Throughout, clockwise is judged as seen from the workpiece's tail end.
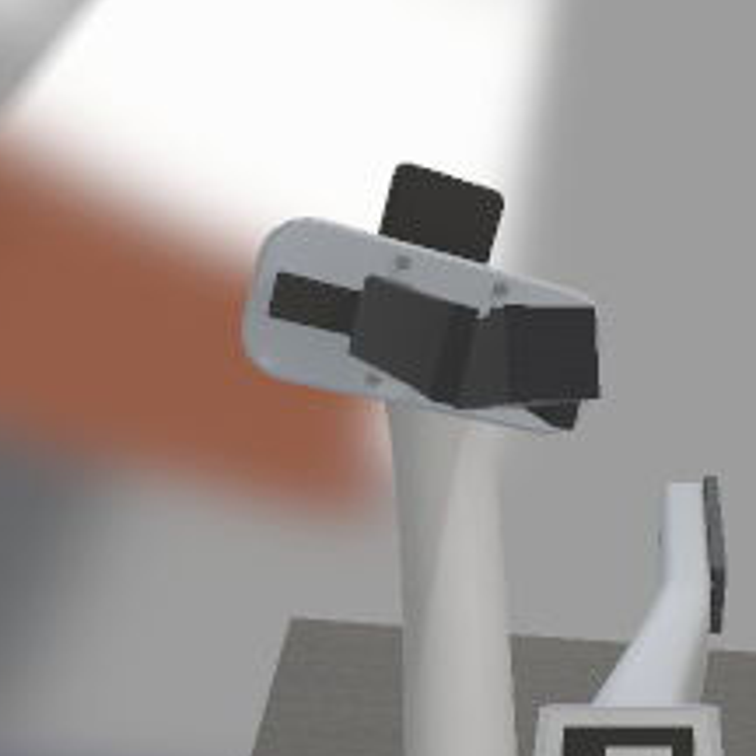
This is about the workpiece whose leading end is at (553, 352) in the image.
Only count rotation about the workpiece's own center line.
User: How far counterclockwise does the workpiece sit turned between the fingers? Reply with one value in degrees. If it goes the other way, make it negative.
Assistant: -14

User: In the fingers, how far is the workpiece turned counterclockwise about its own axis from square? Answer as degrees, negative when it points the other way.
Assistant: -14
